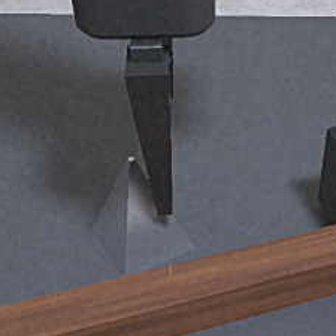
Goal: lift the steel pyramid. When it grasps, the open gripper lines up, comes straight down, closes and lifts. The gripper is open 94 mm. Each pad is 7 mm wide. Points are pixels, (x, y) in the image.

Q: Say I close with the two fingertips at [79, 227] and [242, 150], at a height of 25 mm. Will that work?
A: Yes
